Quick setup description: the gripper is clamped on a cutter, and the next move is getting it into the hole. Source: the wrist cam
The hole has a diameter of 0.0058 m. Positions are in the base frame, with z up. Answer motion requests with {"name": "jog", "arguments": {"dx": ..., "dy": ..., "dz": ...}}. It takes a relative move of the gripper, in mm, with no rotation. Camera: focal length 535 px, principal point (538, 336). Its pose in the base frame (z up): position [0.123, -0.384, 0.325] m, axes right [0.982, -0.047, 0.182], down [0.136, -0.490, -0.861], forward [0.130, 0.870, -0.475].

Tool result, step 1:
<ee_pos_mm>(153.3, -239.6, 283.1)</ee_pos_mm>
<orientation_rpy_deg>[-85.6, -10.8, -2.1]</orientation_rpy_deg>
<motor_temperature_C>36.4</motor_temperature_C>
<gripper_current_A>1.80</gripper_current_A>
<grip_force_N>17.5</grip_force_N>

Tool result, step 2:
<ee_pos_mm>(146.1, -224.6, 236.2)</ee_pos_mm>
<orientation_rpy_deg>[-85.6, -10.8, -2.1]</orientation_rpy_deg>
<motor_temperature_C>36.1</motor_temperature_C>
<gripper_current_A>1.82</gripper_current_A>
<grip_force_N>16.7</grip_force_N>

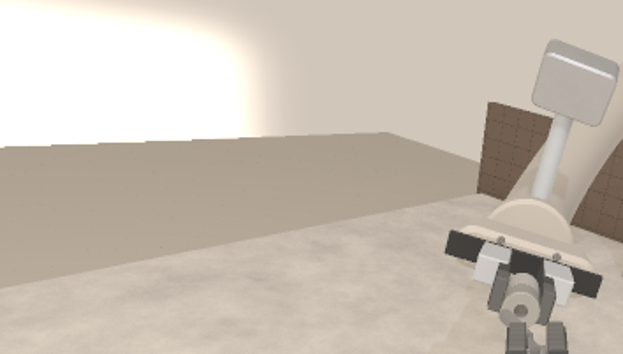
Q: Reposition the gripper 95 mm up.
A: {"name": "jog", "arguments": {"dx": 0.0, "dy": 0.0, "dz": 95.0}}

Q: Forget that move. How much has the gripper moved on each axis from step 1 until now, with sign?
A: (-7.2, 15.0, -46.9)

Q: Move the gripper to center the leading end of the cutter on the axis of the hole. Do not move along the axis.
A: {"name": "jog", "arguments": {"dx": 6.2, "dy": -0.3, "dz": 0.9}}

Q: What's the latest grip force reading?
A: 16.7 N
